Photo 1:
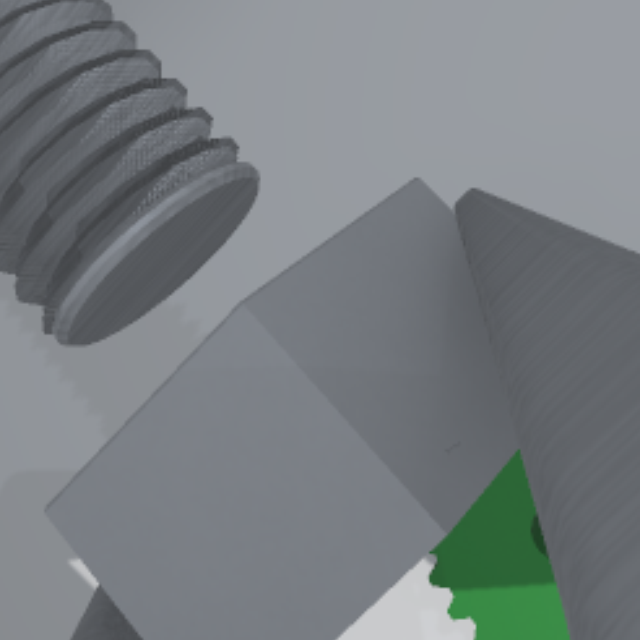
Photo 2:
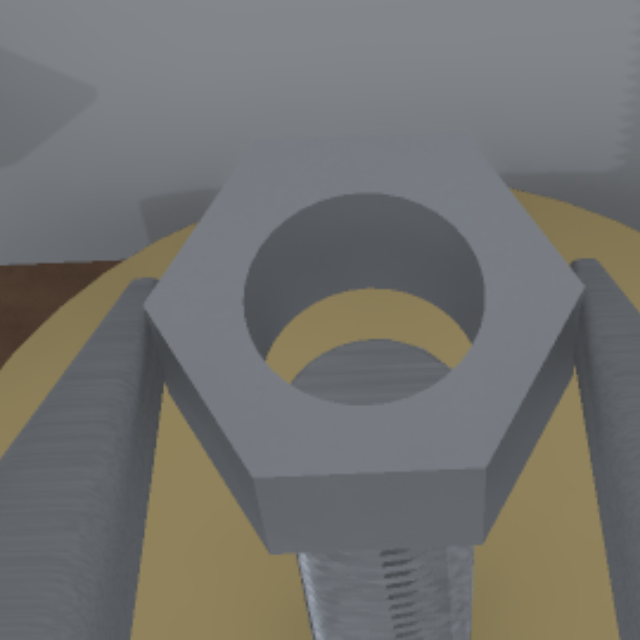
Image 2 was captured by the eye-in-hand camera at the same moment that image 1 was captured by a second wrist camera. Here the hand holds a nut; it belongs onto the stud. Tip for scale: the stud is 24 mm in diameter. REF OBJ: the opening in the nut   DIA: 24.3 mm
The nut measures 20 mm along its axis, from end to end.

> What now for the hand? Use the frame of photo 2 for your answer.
It's lined up and straight, so slide it straight on.
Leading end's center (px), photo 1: [246, 352]
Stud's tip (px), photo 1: [168, 262]
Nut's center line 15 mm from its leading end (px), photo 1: [361, 485]
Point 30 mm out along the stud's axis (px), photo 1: [395, 523]
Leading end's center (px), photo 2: [371, 385]
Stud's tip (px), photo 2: [374, 426]
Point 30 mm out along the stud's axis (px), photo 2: [364, 302]
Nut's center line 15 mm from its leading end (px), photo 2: [366, 320]
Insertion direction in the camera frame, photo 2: [0.01, 0.50, 0.86]
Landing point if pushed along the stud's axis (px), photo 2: [374, 426]
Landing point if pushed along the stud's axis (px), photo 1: [167, 262]

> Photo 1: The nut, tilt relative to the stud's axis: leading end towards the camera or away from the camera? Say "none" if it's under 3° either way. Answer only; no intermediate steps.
none
